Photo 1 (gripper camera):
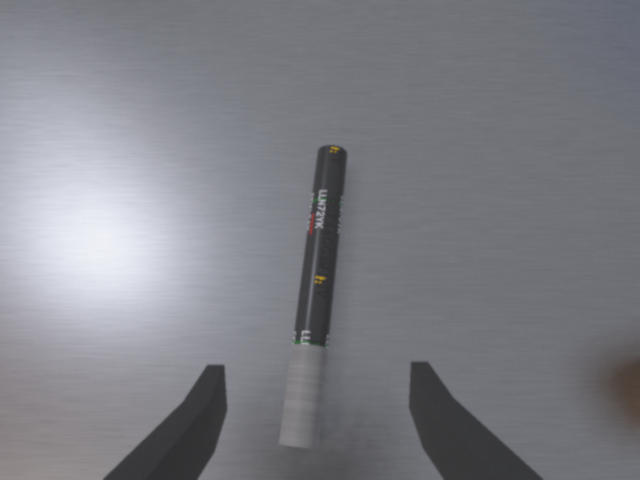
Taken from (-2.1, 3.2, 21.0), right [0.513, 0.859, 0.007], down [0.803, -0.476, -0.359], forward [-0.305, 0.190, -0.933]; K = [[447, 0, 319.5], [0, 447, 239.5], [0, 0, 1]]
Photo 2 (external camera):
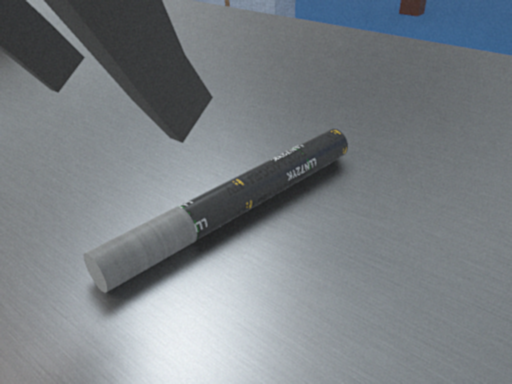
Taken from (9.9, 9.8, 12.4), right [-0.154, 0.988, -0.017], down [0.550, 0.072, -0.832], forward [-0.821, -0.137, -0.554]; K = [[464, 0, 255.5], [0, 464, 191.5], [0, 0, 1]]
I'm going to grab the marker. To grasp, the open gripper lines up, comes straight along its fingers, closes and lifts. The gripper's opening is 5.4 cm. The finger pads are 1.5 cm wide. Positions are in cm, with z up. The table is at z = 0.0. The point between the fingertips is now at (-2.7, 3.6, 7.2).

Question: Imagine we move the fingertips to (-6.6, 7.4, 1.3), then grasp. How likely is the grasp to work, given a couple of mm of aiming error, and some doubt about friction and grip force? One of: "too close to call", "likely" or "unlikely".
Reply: too close to call
